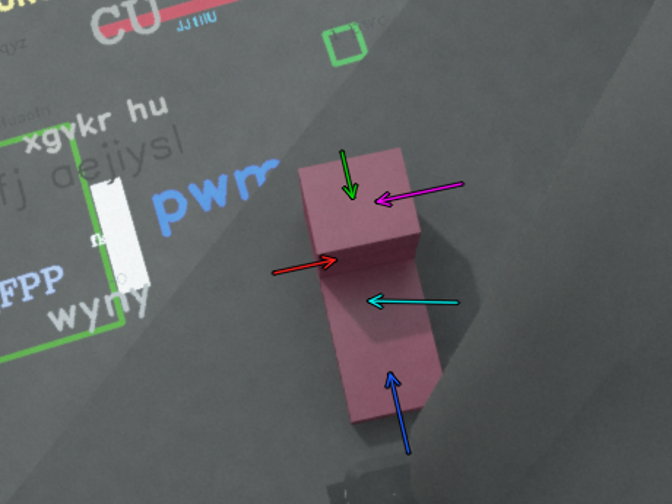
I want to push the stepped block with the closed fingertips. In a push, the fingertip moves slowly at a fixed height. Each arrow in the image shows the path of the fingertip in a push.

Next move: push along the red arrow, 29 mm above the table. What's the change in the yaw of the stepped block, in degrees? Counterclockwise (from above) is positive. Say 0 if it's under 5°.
0
